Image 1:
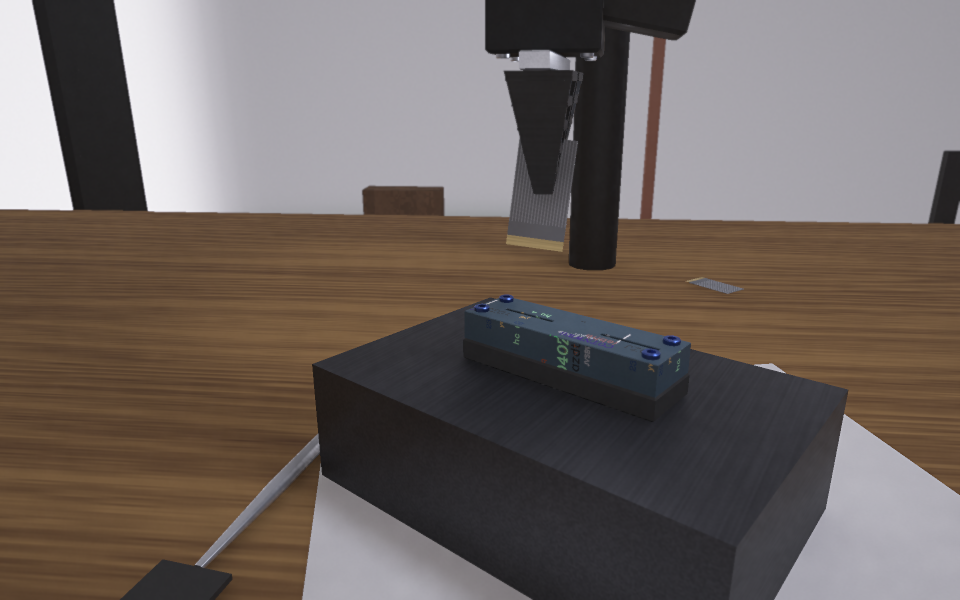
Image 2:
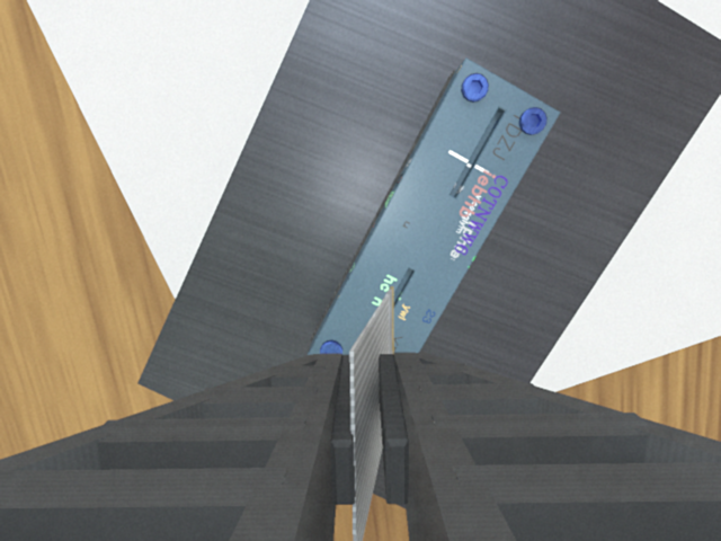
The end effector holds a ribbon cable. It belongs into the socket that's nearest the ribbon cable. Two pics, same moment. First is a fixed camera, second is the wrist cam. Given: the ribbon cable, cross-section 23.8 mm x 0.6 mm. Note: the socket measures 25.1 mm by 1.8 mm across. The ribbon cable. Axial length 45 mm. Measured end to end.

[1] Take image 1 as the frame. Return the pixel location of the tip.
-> (534, 247)

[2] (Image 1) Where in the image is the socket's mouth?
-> (528, 314)

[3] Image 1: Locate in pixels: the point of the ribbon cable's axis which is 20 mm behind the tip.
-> (540, 199)

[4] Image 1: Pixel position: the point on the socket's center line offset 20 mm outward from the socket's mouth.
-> (529, 270)

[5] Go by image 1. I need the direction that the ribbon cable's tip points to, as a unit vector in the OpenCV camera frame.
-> [-0.12, 0.98, 0.18]

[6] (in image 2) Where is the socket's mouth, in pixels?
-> (390, 308)

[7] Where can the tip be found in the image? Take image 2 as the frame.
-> (392, 341)

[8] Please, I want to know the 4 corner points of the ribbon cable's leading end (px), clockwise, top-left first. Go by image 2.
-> (390, 288), (393, 288), (394, 393), (391, 393)

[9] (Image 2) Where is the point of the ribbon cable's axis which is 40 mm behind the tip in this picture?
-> (361, 436)

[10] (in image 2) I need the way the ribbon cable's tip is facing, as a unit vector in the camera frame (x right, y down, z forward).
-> [0.17, -0.11, 0.98]

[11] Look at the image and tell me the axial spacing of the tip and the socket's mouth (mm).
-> 29.3 mm

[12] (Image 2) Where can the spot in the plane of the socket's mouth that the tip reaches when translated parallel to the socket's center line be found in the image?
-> (385, 303)

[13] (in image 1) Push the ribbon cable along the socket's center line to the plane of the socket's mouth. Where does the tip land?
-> (532, 313)

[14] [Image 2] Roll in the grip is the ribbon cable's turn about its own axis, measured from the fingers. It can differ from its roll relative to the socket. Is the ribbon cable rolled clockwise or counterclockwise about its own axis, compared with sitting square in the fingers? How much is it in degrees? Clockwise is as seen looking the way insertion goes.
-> 0 degrees

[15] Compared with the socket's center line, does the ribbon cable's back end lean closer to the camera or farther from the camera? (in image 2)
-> Closer

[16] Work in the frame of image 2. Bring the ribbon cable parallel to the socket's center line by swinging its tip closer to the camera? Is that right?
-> Yes

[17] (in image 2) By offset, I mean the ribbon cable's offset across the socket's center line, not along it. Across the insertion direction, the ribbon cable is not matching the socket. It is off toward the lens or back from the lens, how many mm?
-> Toward the lens, 1.7 mm.

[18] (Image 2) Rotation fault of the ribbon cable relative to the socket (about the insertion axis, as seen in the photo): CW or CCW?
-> CCW

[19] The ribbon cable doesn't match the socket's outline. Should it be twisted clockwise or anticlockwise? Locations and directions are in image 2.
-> clockwise

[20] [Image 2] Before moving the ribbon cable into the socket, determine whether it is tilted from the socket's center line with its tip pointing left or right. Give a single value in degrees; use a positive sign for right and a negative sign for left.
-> 8
